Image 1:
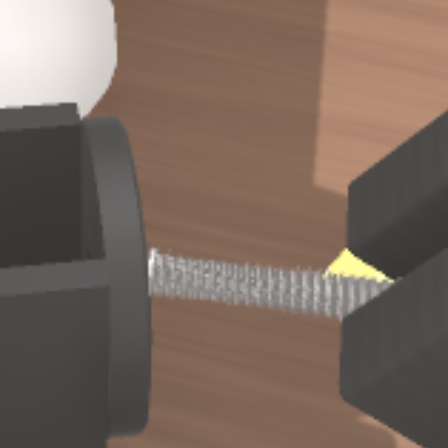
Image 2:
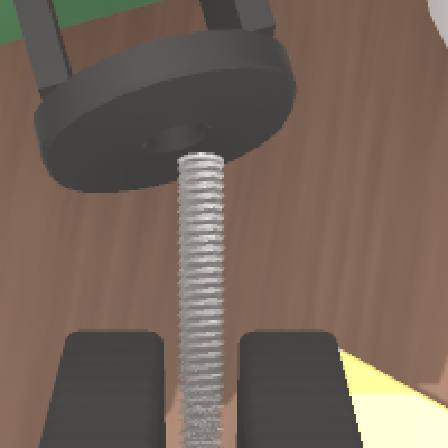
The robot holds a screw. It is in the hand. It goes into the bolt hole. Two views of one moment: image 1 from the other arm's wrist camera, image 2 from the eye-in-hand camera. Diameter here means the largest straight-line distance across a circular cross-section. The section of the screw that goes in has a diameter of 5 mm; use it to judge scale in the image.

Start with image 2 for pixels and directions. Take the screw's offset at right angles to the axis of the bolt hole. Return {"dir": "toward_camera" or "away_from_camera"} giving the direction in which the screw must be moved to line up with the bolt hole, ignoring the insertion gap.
{"dir": "toward_camera"}
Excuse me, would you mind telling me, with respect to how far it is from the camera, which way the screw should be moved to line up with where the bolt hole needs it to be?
Nearer the camera
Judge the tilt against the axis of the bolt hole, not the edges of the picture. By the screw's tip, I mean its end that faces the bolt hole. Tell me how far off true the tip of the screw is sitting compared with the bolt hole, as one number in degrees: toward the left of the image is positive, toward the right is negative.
-16°
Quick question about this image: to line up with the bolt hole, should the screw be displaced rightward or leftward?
It should be displaced leftward.
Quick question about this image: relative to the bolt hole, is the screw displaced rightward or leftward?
It's displaced rightward.
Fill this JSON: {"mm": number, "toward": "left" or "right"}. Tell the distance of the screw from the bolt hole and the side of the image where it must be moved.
{"mm": 2, "toward": "left"}
